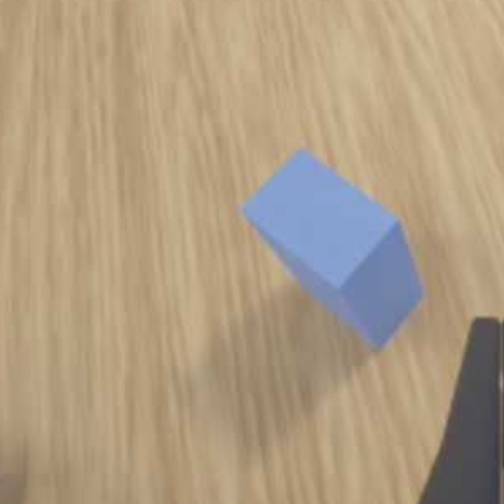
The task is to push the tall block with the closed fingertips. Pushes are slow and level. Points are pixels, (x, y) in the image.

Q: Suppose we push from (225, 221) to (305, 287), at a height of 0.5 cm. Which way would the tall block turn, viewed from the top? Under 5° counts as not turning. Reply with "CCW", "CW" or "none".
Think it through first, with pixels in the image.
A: In the image, it goes mostly right.
The center of mass is at (343, 257). Projected to the push's height, it's at (361, 287).
The push's line passes below the center of mass.
Pushing right, below the center of mass, turns it counterclockwise.
Answer: CCW
